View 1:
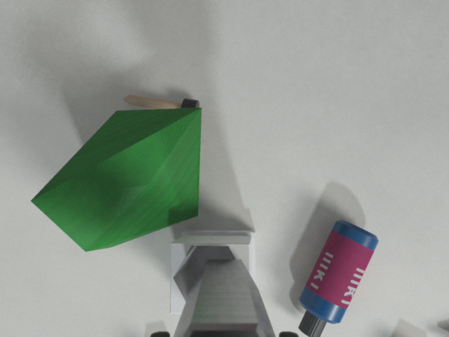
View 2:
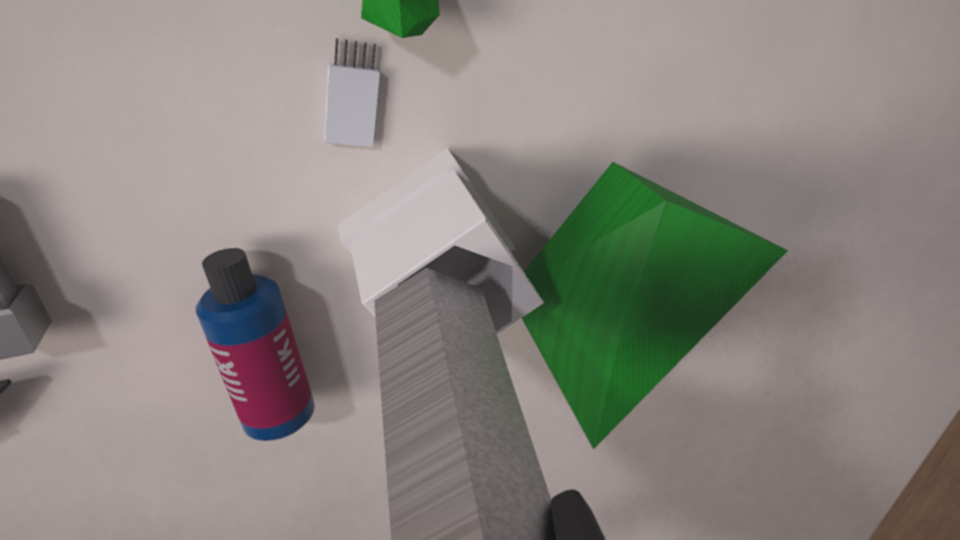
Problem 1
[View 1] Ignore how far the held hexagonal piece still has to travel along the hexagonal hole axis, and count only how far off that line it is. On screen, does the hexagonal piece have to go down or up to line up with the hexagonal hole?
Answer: Up
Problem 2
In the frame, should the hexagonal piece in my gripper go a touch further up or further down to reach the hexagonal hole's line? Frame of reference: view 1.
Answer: up
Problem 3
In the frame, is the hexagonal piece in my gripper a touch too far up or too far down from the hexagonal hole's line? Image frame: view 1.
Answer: down
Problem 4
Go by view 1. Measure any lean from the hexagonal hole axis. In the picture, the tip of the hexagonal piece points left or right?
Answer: left
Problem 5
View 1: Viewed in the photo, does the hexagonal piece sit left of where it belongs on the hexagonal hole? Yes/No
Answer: No
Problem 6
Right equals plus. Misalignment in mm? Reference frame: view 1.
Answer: 7.3 mm
